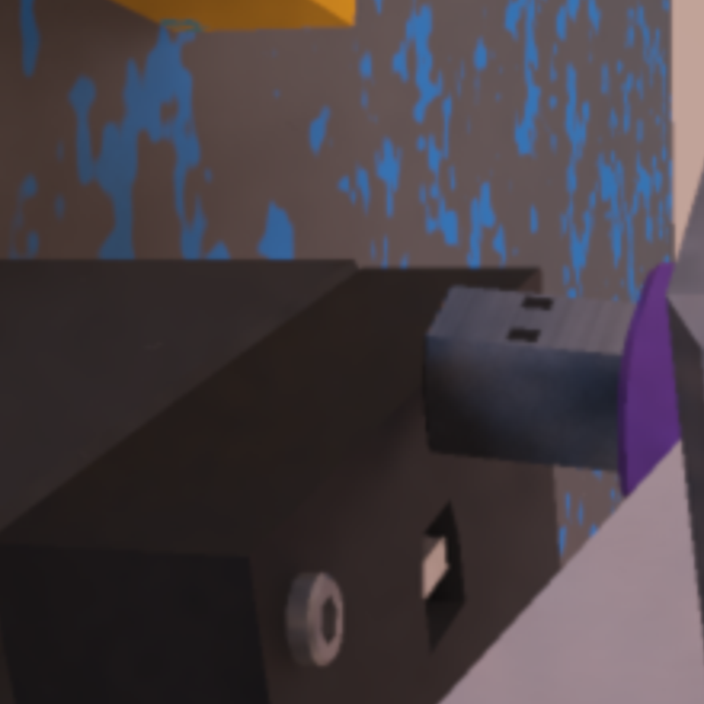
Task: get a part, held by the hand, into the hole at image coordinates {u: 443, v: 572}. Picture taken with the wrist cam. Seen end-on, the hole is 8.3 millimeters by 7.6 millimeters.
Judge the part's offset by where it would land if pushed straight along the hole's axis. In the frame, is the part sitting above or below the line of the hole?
Above
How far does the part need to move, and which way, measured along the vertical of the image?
12.7 mm toward the bottom
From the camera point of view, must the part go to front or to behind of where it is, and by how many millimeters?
To behind, 6.7 mm
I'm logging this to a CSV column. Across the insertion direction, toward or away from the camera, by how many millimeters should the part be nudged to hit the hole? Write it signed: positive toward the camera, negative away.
-6.7
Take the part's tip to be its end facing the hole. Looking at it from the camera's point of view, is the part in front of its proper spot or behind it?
front
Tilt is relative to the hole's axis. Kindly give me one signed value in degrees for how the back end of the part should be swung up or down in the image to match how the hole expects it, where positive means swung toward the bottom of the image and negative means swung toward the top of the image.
-4.7°
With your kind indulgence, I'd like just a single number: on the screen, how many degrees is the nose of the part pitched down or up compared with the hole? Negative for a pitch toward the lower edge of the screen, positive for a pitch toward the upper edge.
+4.7°
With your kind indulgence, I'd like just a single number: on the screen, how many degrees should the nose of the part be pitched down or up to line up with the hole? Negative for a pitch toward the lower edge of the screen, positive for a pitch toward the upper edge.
-4.7°
